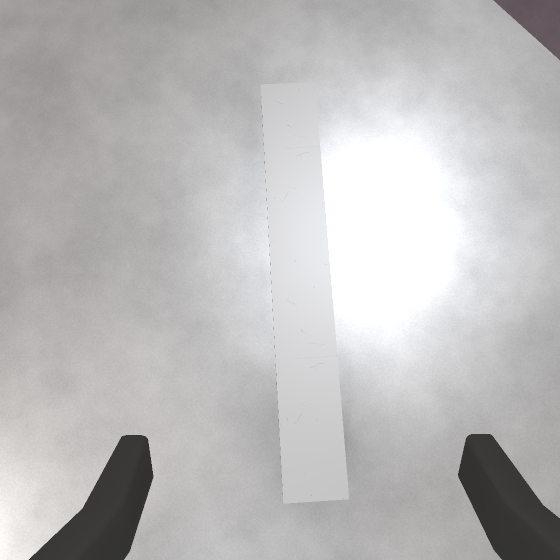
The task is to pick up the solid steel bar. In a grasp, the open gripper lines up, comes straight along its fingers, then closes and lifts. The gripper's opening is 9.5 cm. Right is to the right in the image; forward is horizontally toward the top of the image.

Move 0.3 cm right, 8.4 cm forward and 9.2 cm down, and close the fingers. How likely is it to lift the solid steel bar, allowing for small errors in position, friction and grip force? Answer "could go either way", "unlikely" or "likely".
likely

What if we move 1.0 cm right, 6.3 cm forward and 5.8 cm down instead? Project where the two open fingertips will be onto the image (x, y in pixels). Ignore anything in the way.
(214, 289) and (419, 290)

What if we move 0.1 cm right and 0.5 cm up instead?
(150, 461) and (473, 460)

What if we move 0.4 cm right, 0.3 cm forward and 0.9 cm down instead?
(171, 442) and (461, 441)
